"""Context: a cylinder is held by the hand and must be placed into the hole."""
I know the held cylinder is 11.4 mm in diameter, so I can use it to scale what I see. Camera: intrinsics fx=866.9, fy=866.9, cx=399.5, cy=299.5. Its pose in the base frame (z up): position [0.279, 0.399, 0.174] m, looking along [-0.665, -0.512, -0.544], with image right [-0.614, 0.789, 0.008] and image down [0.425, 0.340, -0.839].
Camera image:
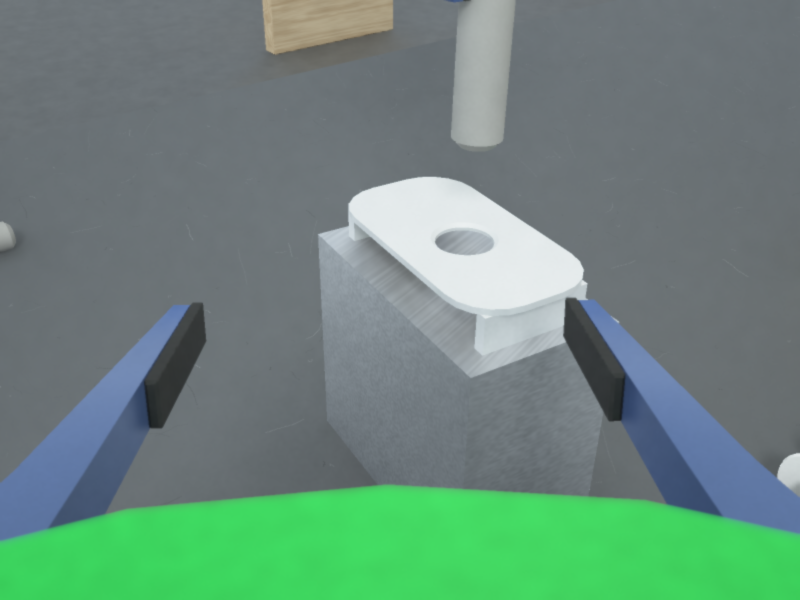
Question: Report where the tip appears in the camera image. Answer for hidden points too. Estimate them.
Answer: (476, 145)
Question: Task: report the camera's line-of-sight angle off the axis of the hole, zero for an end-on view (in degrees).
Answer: 61°
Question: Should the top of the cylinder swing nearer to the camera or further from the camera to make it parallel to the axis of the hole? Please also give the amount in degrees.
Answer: Nearer, 3°
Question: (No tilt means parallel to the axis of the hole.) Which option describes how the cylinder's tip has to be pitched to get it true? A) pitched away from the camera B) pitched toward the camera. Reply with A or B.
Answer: A
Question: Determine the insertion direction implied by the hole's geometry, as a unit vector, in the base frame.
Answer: [0.00, 0.00, -1.00]
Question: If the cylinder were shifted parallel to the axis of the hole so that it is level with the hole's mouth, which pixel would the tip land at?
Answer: (470, 242)
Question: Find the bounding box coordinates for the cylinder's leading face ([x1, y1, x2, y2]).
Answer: [458, 139, 493, 151]
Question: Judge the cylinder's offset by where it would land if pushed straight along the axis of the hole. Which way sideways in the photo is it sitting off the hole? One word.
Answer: right
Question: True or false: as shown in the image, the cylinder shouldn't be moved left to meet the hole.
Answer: False
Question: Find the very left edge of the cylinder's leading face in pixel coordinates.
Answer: (458, 144)
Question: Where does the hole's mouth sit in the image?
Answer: (464, 238)
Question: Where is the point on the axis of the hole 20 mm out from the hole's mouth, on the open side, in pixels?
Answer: (469, 159)
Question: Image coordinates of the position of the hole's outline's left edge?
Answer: (434, 236)
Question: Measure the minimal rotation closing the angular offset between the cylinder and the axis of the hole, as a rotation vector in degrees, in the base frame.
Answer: [-1, 3, 0]
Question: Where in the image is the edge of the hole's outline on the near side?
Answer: (463, 253)
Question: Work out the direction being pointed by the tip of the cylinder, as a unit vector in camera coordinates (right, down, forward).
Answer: [-0.03, 0.86, 0.50]
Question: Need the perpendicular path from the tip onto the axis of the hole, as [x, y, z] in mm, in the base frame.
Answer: [-0.7, -2.1, 0.0]
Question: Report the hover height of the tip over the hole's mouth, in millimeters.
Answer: 24.1 mm
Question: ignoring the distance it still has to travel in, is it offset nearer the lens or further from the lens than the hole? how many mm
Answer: nearer the lens, 1.7 mm
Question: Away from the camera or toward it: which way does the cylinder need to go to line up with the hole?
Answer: away
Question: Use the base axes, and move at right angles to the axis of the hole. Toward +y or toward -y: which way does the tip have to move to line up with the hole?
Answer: -y
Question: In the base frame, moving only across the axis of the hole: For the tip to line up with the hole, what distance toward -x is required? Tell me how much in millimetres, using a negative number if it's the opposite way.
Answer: 0.7
